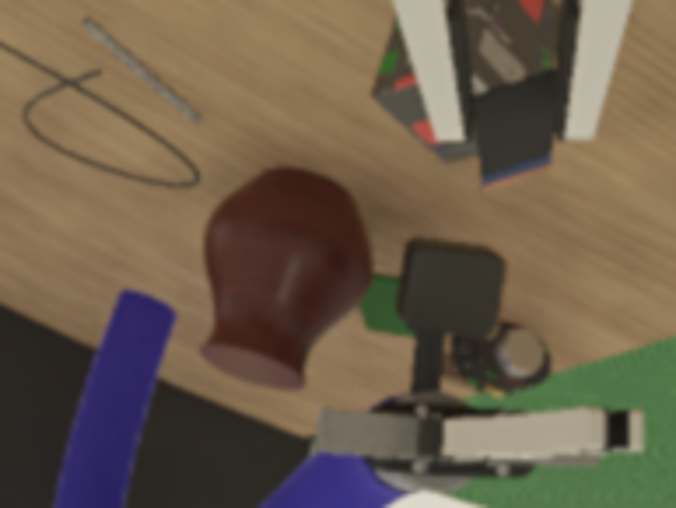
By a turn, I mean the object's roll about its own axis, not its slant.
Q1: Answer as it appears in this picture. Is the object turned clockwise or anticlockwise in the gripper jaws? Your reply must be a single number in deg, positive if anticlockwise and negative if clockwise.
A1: 19
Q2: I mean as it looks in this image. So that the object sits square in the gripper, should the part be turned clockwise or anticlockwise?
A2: clockwise
